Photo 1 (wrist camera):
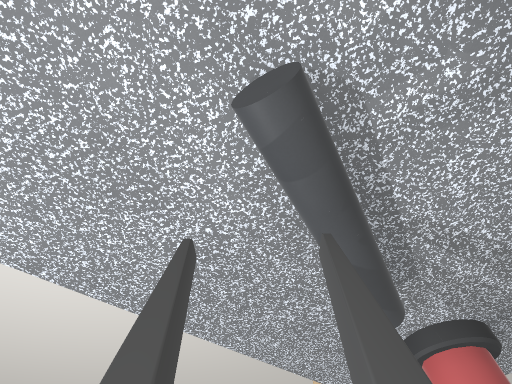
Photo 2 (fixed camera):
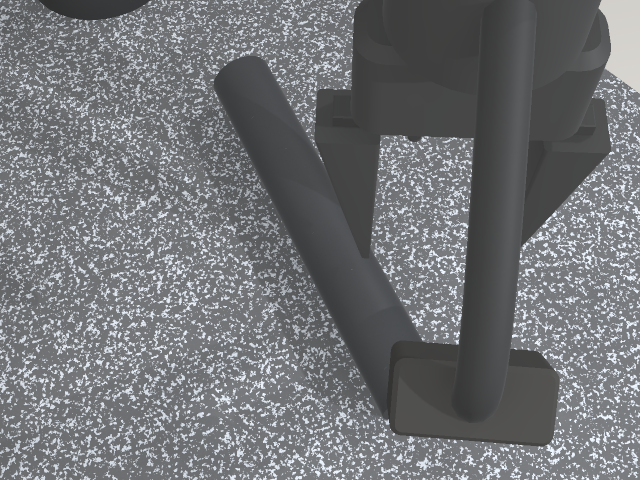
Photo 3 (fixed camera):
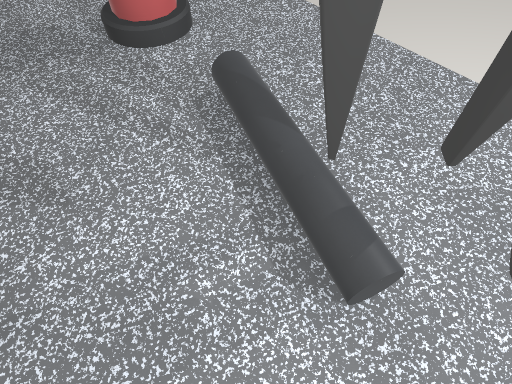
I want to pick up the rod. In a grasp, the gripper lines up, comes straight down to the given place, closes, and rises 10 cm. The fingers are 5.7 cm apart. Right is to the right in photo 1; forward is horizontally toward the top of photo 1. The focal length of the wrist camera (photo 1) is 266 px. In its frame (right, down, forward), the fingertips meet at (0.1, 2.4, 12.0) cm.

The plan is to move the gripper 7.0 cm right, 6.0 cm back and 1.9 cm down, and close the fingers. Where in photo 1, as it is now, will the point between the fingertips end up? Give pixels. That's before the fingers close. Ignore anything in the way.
(364, 284)

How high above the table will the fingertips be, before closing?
3.1 cm

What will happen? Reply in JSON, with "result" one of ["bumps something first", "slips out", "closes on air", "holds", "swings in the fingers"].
{"result": "slips out"}

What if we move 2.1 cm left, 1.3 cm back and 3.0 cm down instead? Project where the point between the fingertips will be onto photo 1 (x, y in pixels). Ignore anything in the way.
(219, 221)

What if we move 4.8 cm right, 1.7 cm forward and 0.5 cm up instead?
(375, 222)

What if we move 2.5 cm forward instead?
(257, 202)
